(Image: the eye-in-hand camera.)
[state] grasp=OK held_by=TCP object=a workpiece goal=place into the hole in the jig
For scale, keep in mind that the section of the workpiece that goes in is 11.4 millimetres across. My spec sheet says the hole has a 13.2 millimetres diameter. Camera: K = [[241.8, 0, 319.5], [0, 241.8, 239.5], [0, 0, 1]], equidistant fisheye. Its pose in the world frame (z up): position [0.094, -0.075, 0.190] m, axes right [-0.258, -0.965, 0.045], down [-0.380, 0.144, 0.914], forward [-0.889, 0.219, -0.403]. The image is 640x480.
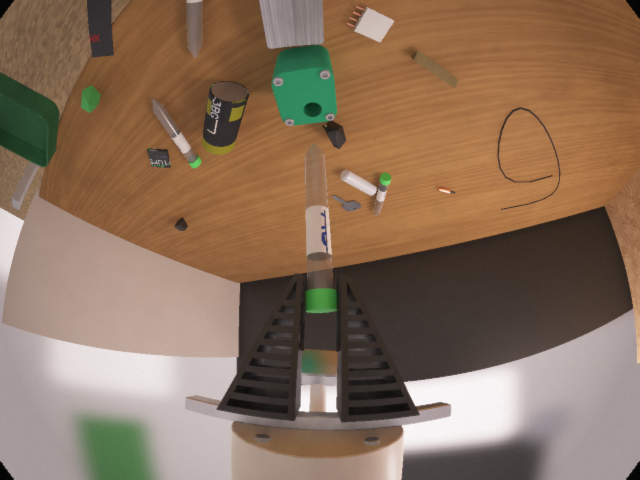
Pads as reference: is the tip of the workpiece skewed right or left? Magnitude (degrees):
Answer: Left, 4.0°
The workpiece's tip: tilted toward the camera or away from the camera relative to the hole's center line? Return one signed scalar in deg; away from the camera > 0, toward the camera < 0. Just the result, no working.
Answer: +0.2
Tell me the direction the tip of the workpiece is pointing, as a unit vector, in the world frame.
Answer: [0.00, 0.00, -1.00]
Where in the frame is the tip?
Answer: [314, 145]
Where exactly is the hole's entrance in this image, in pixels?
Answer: [312, 109]
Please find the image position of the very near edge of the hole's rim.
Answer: [312, 102]
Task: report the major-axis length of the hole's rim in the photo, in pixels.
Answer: 19 px
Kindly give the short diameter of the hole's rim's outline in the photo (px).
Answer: 15 px
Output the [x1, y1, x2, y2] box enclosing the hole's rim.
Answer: [303, 102, 322, 117]
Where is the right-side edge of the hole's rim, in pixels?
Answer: [322, 109]
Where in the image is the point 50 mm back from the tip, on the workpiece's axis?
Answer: [317, 215]
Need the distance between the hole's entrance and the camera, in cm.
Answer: 17.8 cm
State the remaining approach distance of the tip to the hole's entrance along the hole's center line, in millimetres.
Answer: 36.8 mm
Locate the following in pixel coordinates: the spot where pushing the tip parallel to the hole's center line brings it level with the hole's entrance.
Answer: [312, 110]
